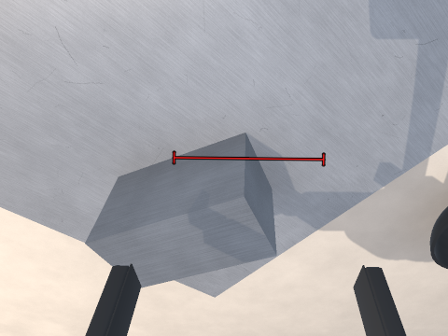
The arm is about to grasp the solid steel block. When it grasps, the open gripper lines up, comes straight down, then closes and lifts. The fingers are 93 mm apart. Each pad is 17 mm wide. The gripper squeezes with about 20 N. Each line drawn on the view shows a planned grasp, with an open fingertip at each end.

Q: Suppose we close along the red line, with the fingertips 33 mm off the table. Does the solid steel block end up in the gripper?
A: No.
